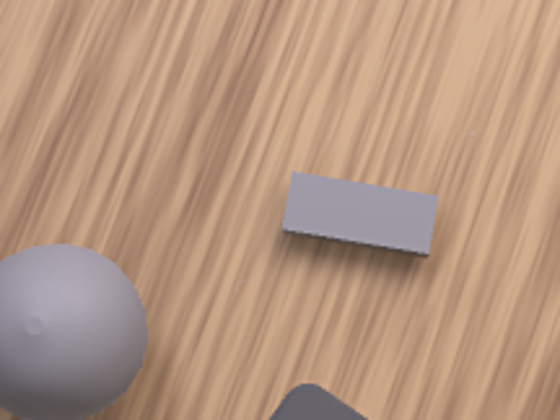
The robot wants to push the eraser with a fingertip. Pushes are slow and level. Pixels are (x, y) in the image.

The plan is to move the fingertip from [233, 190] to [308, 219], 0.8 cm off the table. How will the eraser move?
It slides, and turns counterclockwise by about 10° (seen from above).

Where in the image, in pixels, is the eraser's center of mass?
[360, 214]

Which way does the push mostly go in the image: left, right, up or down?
right
